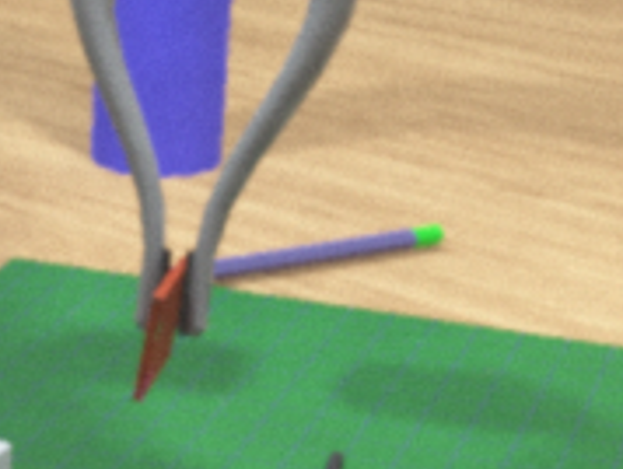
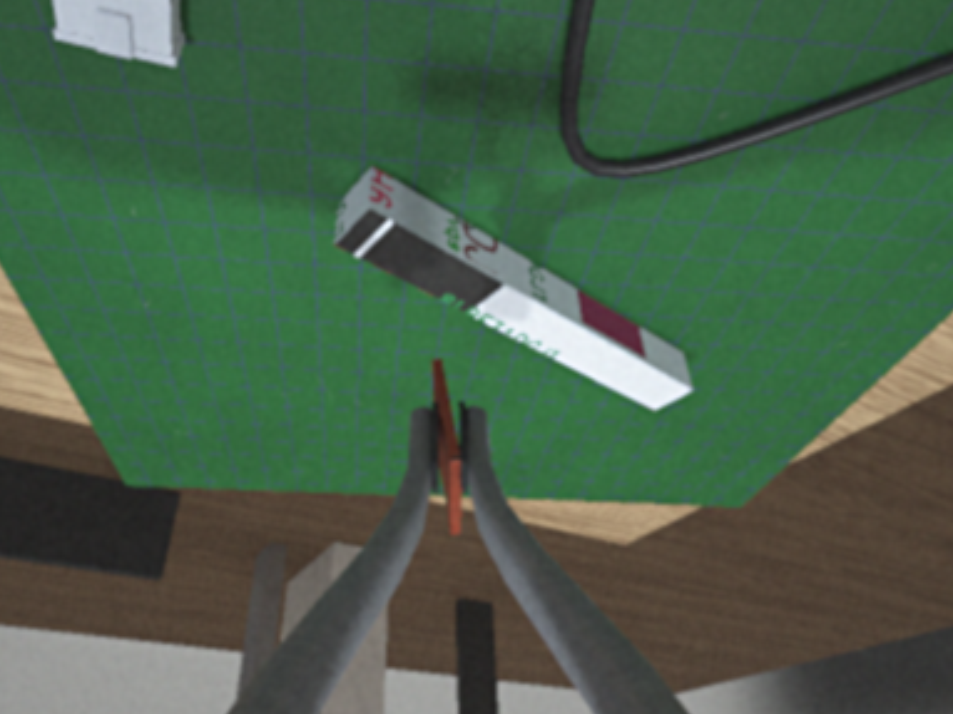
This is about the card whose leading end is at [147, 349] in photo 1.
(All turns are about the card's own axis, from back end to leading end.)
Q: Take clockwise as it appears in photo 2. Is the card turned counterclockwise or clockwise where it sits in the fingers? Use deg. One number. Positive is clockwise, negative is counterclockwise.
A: -8.1

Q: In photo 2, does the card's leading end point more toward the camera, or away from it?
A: Away
